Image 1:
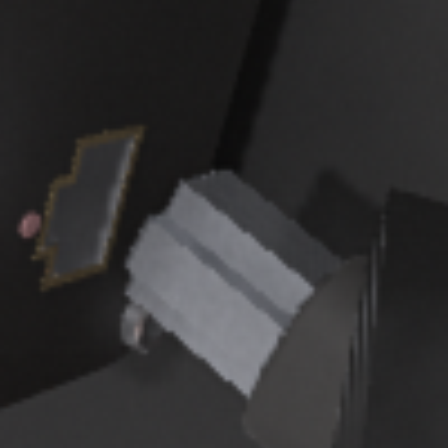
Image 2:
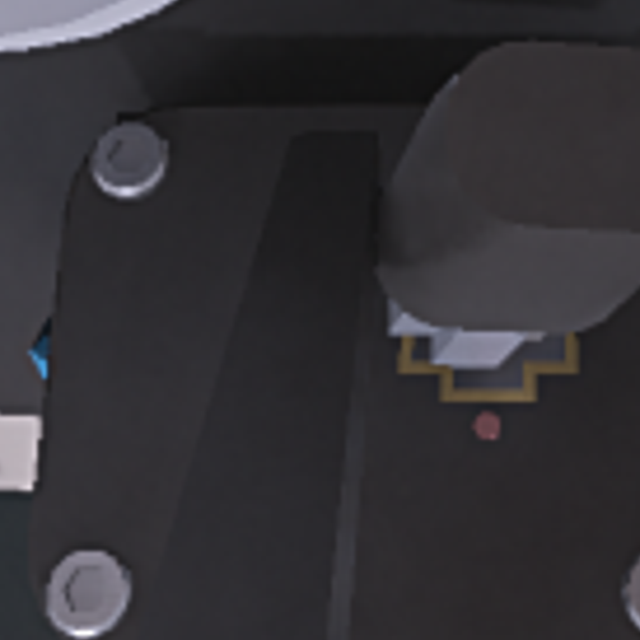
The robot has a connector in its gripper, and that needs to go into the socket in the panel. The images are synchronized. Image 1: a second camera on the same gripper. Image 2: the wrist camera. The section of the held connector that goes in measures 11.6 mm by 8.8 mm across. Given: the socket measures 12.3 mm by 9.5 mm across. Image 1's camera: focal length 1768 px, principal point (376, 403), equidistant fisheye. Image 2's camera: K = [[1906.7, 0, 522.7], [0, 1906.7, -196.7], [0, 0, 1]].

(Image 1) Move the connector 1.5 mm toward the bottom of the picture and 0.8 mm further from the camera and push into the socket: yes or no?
No. Swing the connector's back end 11 degrees toward the top of the picture and 5 degrees nearer to the camera, pivoting on its leading end. Then make that move, and guide it straight in.
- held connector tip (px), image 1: (174, 229)
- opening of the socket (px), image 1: (93, 206)
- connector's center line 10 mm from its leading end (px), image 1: (262, 302)
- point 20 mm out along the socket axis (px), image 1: (281, 307)
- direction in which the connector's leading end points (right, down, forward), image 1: [-0.75, -0.62, 0.24]
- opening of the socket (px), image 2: (488, 316)
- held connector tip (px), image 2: (464, 293)
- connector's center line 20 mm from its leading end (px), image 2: (516, 228)
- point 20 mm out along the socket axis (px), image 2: (484, 256)
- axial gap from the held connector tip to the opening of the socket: 8.5 mm
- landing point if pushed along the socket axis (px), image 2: (467, 317)
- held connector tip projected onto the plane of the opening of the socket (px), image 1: (97, 188)
